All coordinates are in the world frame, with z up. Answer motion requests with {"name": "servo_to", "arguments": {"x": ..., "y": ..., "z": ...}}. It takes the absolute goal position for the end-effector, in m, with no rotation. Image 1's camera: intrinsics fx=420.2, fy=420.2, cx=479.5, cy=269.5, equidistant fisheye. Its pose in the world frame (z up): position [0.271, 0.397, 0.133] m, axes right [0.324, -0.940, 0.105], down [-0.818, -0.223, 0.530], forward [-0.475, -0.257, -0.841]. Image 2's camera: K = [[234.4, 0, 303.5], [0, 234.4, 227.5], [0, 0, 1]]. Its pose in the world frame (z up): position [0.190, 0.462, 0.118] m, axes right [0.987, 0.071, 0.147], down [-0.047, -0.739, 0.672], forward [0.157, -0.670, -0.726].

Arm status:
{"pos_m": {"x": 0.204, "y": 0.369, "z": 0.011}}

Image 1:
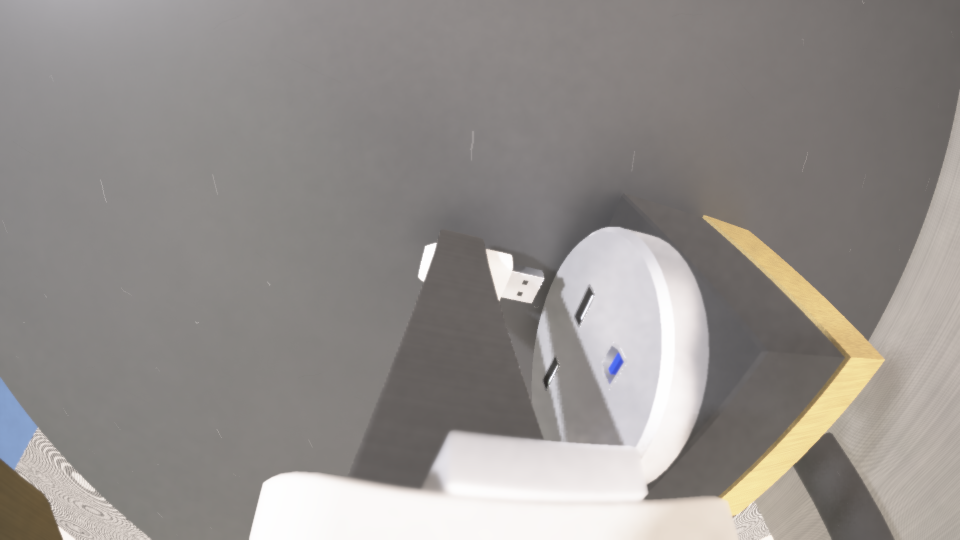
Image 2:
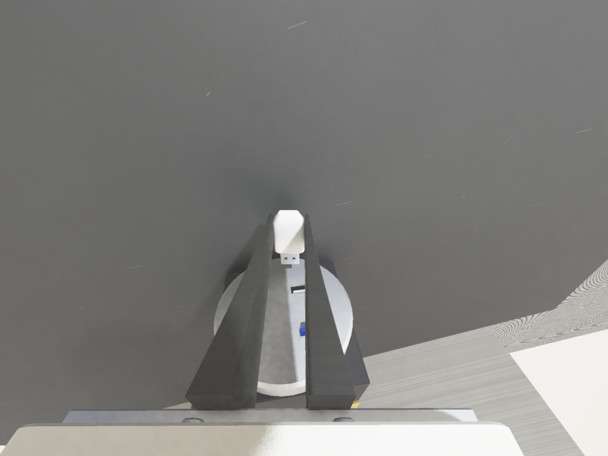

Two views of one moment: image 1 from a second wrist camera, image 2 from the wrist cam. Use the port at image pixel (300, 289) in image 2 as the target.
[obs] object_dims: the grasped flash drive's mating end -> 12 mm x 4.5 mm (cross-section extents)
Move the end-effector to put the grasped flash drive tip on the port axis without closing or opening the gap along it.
{"name": "servo_to", "arguments": {"x": 0.209, "y": 0.369, "z": 0.025}}

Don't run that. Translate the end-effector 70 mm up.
{"name": "servo_to", "arguments": {"x": 0.204, "y": 0.369, "z": 0.081}}
